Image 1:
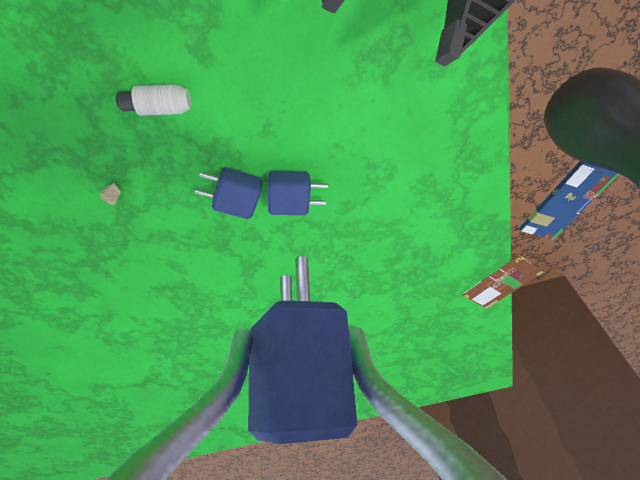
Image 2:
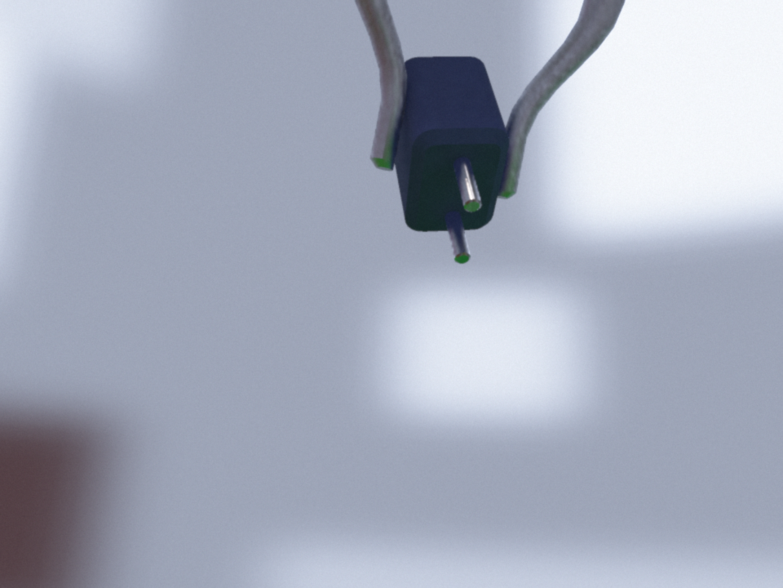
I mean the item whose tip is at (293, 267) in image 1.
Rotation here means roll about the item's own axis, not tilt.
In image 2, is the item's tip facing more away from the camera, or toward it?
Toward

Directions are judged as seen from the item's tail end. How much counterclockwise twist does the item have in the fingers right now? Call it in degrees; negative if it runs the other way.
-18

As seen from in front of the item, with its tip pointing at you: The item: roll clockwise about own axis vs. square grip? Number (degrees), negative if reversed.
-18

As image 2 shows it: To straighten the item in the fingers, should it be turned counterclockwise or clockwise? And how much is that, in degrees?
18° clockwise

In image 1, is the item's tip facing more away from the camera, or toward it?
Away

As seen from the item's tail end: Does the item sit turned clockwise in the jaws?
Yes
